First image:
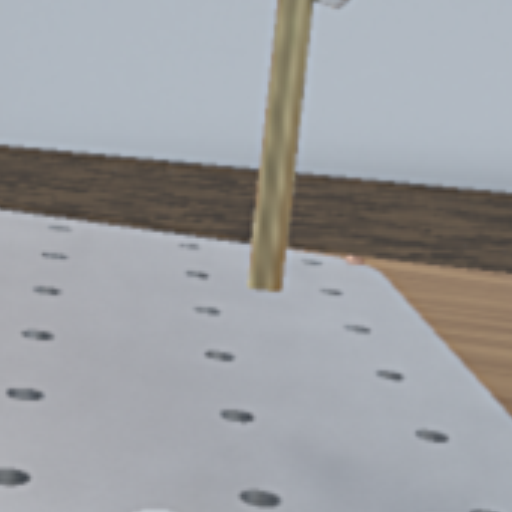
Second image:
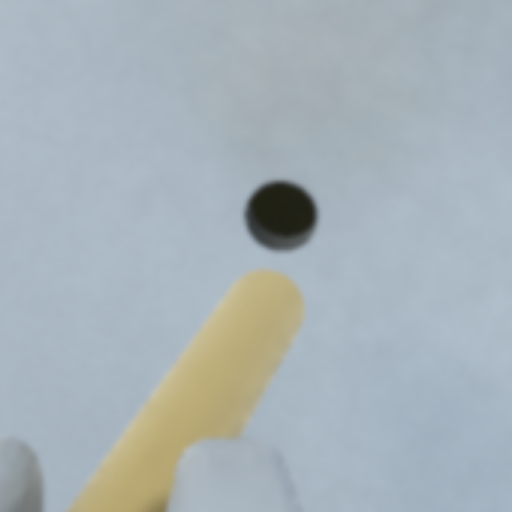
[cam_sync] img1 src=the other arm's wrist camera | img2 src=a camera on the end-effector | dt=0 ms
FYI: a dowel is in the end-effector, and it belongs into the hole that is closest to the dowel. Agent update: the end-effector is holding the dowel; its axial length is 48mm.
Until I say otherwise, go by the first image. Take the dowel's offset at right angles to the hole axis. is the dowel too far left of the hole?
no
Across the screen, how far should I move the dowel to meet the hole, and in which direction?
0.9 mm to the left
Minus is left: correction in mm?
-0.9 mm
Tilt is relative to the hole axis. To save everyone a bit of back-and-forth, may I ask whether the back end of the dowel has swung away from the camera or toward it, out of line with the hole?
Away
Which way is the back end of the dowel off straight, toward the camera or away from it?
Away from the camera, by 5°.
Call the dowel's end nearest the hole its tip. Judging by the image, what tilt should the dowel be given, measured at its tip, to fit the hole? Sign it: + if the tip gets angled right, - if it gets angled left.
-3°
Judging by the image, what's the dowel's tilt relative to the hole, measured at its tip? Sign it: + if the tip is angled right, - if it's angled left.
3°
